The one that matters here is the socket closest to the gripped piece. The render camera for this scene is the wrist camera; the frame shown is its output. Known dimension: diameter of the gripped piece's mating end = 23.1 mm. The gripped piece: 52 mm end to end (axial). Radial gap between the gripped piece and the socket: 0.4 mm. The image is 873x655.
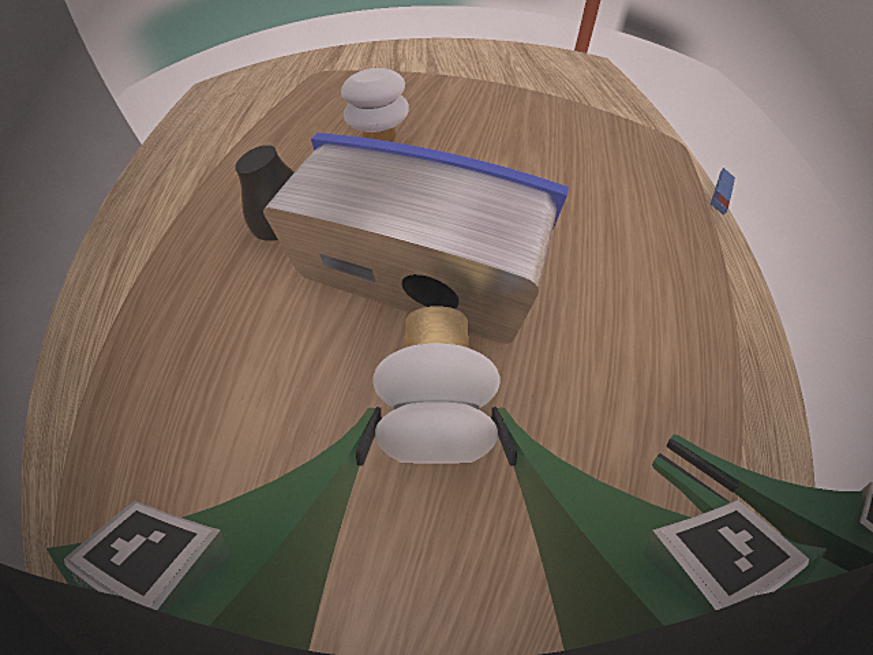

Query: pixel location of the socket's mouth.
[430, 293]
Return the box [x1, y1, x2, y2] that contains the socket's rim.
[401, 274, 459, 310]
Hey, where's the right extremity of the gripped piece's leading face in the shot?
[464, 322]
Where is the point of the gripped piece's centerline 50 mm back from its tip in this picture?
[436, 458]
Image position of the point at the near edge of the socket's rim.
[435, 279]
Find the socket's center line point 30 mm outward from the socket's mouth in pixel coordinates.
[400, 362]
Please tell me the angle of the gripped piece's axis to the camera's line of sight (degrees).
65°
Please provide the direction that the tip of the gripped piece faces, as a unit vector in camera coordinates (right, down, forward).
[0.00, -0.92, 0.40]
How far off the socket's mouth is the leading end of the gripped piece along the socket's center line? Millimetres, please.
9.7 mm
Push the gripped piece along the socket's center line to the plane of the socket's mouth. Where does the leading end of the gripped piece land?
[445, 298]
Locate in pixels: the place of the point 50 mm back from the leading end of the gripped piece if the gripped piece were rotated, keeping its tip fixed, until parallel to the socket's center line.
[384, 447]
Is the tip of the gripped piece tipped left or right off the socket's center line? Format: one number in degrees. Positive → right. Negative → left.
-20
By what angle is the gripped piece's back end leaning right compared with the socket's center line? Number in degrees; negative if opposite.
20
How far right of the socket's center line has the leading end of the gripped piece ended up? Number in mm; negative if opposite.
6.1
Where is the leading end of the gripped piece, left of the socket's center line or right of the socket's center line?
right
